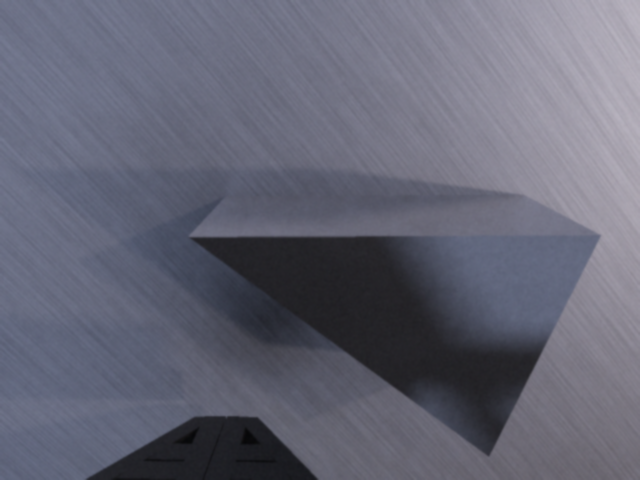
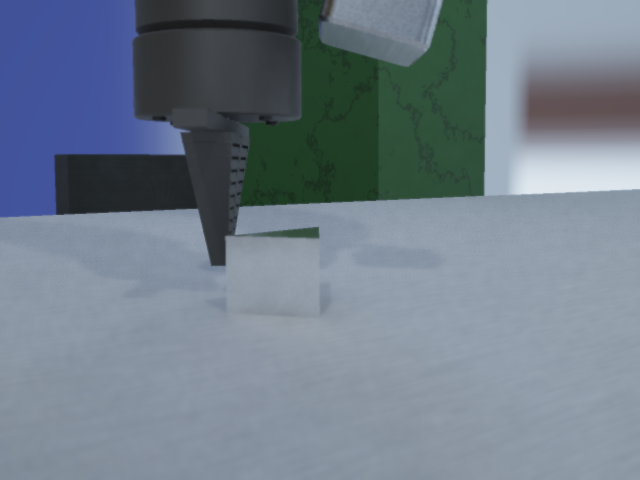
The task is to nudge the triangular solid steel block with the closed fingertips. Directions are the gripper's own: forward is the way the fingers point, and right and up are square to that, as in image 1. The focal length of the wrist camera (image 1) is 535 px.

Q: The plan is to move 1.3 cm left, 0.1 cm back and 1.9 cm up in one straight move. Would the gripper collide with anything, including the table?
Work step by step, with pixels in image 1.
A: Path of the gripper's tip: (227, 432) to (134, 329)
Height above the table: 1.2 cm to 1.2 cm
Nothing is in the way.
Answer: No
